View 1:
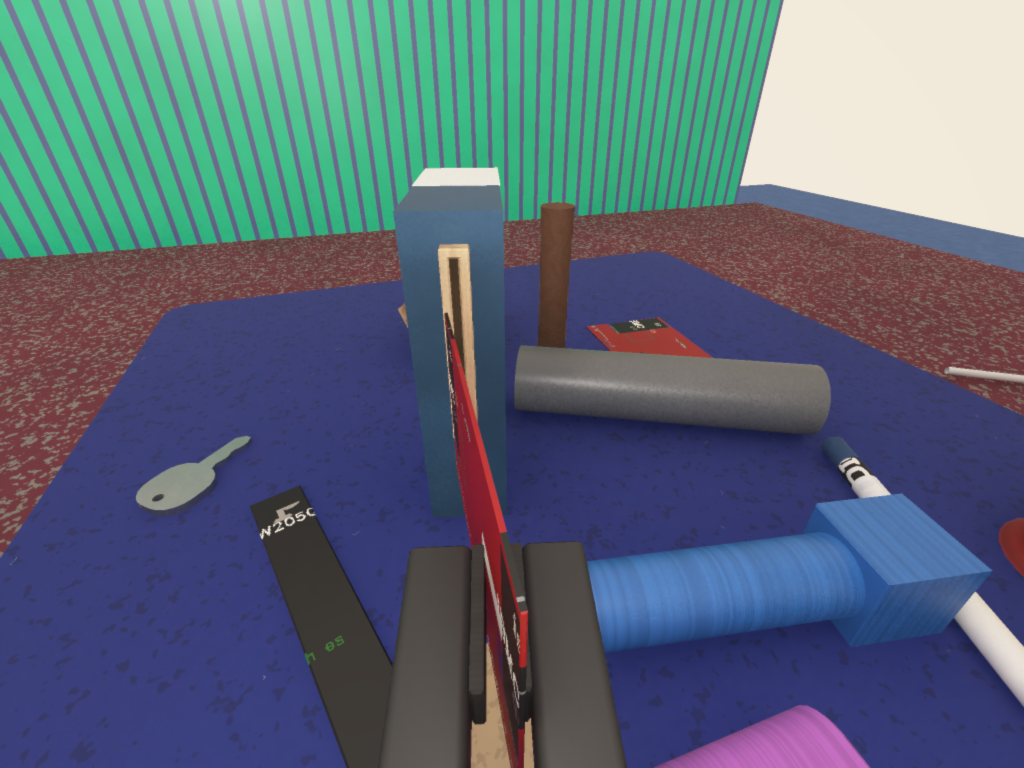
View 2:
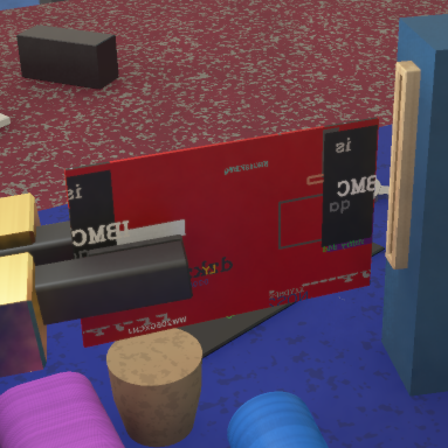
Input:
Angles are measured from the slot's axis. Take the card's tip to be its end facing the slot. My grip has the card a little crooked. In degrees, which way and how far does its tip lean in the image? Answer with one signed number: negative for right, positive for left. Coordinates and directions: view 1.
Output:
9.6°
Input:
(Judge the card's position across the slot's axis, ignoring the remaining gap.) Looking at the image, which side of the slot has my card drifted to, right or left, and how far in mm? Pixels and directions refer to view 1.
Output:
Left, 0.9 mm
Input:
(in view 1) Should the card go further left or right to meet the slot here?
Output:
right
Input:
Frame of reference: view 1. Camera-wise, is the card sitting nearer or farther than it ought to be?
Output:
farther
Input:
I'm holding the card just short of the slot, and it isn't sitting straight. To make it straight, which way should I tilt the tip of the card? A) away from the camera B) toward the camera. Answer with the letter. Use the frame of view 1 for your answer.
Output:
B
